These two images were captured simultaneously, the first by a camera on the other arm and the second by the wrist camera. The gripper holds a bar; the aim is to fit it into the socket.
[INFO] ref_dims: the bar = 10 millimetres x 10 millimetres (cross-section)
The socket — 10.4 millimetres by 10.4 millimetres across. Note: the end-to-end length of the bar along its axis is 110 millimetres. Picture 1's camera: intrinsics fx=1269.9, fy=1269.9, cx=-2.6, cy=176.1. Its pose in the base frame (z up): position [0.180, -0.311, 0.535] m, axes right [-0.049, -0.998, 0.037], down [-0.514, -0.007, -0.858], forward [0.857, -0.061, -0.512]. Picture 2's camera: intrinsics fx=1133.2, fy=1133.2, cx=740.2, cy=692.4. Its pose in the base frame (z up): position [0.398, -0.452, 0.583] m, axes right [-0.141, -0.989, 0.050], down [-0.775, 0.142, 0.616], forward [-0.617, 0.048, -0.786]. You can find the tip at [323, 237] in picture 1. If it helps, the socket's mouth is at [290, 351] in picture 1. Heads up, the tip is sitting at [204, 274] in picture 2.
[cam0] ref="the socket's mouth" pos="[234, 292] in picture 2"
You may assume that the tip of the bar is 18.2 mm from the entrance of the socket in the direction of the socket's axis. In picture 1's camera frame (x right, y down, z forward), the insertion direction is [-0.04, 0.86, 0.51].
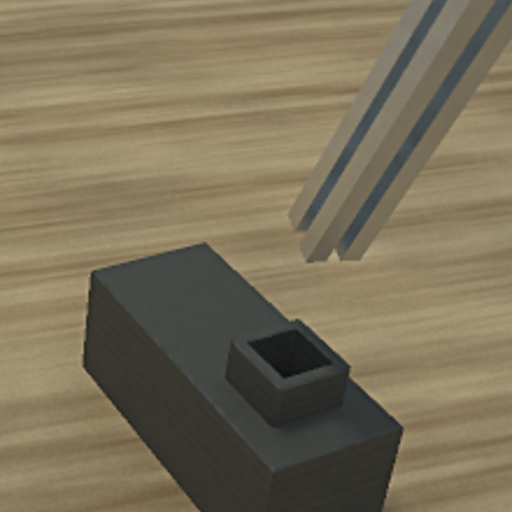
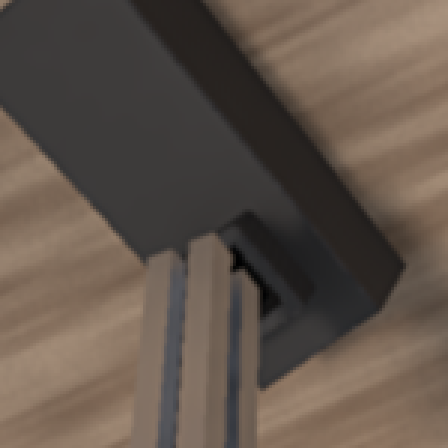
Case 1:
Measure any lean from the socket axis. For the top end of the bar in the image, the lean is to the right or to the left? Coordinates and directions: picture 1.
right
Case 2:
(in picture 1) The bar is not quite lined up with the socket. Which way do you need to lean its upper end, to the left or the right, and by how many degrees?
To the left, 14°
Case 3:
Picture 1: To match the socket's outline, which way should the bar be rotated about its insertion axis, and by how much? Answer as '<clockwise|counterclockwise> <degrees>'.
counterclockwise 13
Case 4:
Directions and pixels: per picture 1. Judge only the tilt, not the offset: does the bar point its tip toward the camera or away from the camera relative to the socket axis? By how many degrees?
away, 16 degrees
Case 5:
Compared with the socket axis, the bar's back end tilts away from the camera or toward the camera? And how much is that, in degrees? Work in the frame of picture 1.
toward, 16 degrees
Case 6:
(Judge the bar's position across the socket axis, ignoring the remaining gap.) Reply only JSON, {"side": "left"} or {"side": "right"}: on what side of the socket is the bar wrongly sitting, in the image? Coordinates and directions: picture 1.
{"side": "right"}
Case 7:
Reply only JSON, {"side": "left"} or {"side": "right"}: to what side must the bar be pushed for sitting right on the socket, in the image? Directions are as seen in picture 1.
{"side": "left"}
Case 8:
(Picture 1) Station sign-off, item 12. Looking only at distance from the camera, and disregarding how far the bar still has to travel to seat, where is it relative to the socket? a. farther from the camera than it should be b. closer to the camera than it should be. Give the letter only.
a
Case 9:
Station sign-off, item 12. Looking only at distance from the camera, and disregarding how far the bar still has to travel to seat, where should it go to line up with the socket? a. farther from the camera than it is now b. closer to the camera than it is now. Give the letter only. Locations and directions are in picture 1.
b
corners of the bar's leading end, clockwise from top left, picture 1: [287, 214], [340, 212], [360, 260], [305, 262]
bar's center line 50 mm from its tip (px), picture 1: [456, 26]
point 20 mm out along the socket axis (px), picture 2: [192, 339]
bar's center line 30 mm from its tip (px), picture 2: [196, 423]
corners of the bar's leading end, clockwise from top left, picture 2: [148, 258], [214, 232], [258, 289], [196, 313]
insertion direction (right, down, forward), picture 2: [-0.05, -0.62, 0.79]
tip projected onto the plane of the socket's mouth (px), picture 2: [243, 235]
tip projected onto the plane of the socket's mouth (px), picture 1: [306, 323]
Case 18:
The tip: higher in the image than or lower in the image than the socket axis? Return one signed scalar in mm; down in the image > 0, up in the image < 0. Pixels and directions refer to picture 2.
-8.6
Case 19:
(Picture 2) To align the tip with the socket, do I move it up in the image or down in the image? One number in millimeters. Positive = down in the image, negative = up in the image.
+8.6
